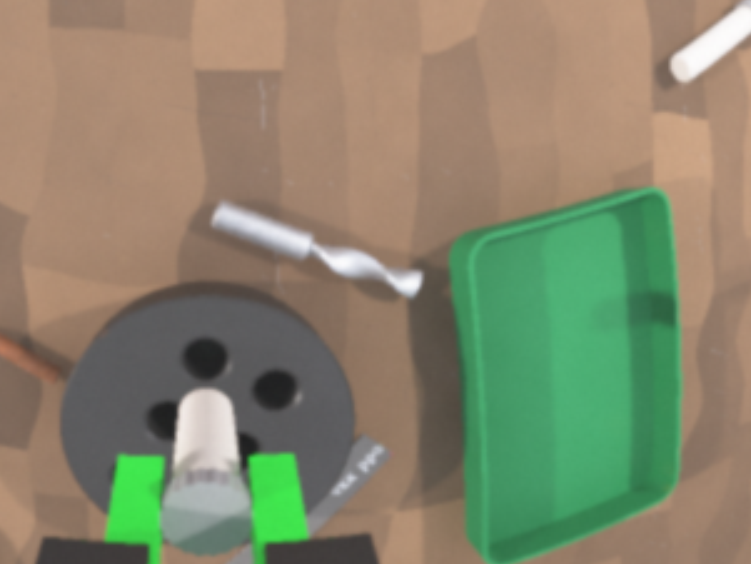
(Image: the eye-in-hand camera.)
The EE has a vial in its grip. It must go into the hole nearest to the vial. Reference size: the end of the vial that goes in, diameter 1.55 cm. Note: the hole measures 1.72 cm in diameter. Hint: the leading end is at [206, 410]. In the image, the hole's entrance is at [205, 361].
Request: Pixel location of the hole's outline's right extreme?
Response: [228, 360]
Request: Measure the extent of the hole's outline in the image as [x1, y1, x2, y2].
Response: [182, 340, 228, 381]
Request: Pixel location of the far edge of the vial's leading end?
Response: [206, 430]
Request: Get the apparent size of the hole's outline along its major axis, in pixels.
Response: 46 px
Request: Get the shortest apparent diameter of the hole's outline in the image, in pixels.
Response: 41 px
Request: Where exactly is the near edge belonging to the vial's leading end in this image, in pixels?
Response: [205, 390]
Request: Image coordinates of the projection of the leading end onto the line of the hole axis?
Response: [205, 406]
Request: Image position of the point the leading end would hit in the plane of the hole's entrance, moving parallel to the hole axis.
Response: [205, 364]
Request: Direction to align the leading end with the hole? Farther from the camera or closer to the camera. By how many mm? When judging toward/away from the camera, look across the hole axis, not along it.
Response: Closer, 1 mm
